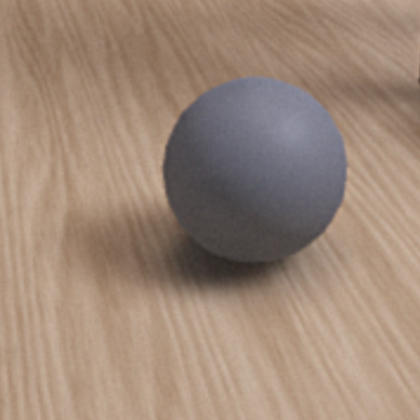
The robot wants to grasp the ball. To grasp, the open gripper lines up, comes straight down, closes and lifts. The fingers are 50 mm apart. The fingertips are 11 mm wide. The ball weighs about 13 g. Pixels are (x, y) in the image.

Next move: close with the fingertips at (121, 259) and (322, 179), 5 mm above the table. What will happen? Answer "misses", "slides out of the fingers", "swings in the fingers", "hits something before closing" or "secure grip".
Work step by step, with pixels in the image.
Way in: clear.
The fingers overlap it by 30 mm from their tips.
Width at the pads: 34 mm
Once gripped, the pads press on it about 10° from head-on.
Weight: about 13 g
Center of mass: (254, 170), 6 mm horizontally from the middle of where it's gripped
The pads can hold that.
Answer: secure grip
